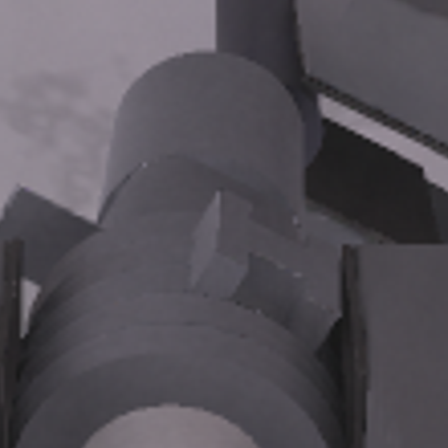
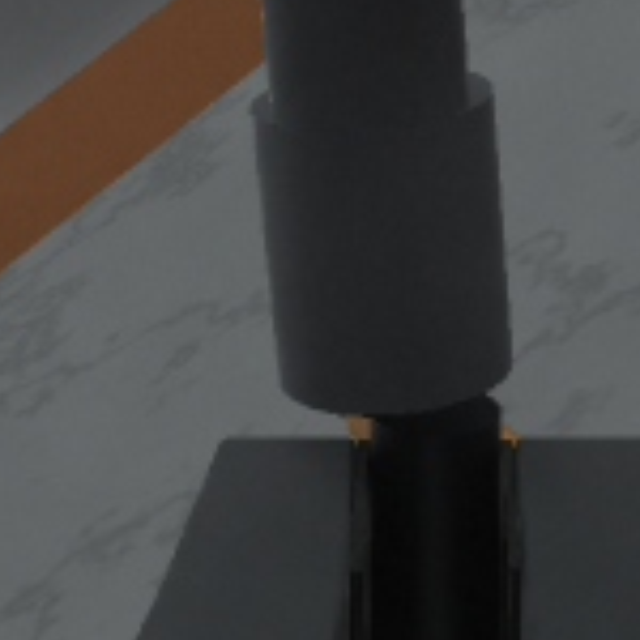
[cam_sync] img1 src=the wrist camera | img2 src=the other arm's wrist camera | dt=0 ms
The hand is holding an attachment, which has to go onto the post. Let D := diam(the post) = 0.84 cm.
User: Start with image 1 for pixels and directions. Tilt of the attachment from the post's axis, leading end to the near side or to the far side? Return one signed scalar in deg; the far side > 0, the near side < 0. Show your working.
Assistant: If it were straight, the attachment would be seen about 22° from end-on
It's seen about 25° from end-on
Its back end leans 25 - 22 = 3° to the far side, so its leading end points to the near side
Answer: -3
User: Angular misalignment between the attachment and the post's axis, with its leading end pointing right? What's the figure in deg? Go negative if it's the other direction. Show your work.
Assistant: Leading end at [208, 137]
30 mm back along its center line: [189, 323]
If it were straight, that would be at [210, 298]
The difference has a component of 21.2 px left
At about 14.51 px/mm, that's 21.2 / 14.51 = 1.5 mm
Its back end leans asin(1.5 / 30) = 3° that way, so its leading end points right
Answer: 3
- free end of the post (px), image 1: [270, 131]
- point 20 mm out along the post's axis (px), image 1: [277, 233]
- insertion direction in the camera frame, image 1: [-0.03, -0.40, 0.91]
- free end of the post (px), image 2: [435, 409]
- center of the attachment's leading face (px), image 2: [396, 374]
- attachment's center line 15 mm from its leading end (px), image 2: [376, 150]
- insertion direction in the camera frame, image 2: [0.00, 0.92, 0.38]
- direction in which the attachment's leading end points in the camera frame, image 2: [0.08, 0.92, 0.37]
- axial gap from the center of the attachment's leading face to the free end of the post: 0.7 mm
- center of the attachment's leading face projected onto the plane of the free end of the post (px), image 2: [396, 384]
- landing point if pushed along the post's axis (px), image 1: [208, 134]
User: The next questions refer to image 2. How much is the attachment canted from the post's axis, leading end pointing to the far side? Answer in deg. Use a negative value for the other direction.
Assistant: -1
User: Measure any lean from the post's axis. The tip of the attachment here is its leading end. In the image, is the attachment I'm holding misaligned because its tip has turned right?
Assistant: Yes
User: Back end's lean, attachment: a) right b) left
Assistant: b
